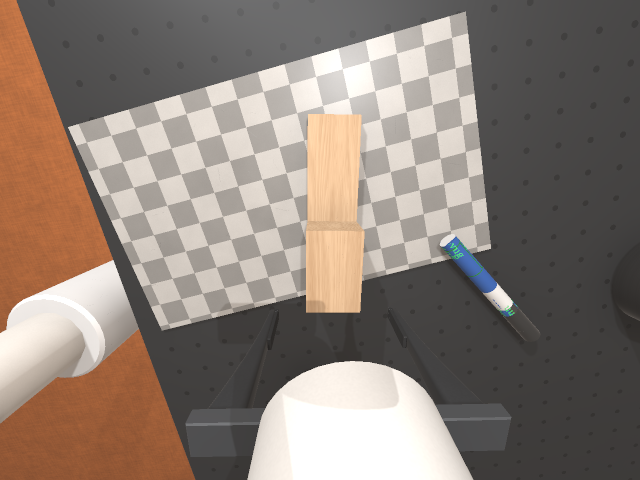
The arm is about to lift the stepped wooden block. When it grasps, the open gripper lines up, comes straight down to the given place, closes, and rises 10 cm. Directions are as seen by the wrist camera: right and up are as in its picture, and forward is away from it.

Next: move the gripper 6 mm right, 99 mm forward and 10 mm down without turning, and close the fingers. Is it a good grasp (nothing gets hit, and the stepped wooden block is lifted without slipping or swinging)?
No.

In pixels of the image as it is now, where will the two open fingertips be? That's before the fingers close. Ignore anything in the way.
(300, 295) and (367, 294)

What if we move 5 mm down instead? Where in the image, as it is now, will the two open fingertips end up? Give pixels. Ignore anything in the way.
(278, 321) and (387, 320)

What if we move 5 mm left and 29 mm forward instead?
(277, 302) and (369, 301)
